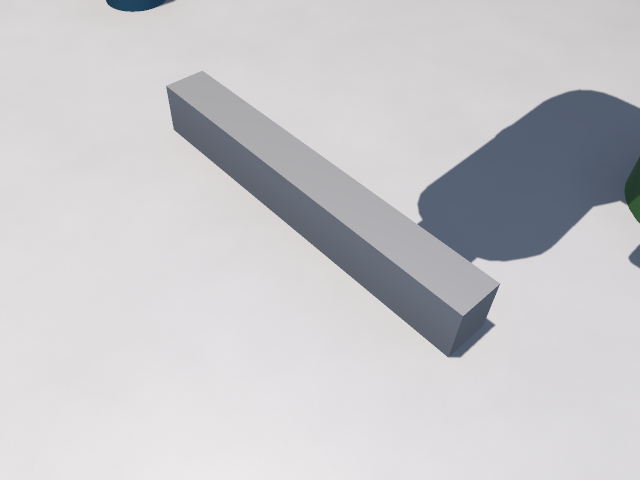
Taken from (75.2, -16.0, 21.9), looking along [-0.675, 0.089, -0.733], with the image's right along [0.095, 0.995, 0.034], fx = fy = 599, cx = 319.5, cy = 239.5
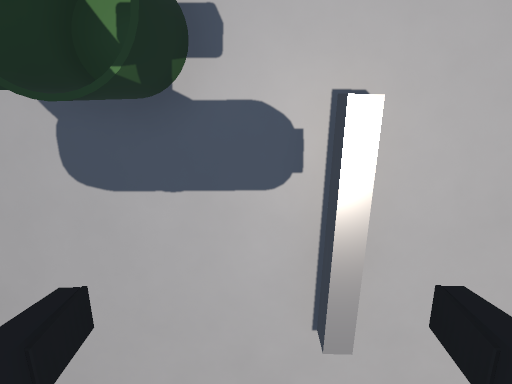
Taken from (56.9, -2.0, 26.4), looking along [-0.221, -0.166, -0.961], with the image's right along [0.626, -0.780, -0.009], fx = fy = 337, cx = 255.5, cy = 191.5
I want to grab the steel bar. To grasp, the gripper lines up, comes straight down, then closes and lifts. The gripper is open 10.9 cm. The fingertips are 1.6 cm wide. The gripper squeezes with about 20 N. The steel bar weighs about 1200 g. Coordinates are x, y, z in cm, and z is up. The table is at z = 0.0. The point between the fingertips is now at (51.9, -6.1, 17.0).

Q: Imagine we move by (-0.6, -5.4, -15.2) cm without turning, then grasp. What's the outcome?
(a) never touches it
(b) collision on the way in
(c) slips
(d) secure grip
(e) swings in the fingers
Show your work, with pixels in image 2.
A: Open fingertips: (238, 232) and (377, 231)
Their height above the table: 1.8 cm
Way in: clear.
The fingers overlap it by 1.2 cm from their tips.
Width at the pads: 2.4 cm
Once gripped, the pads press on it head-on.
Weight: about 1200 g
Center of mass: (345, 231), 0.1 cm horizontally from the middle of where it's gripped
The pads can hold that.
Answer: d
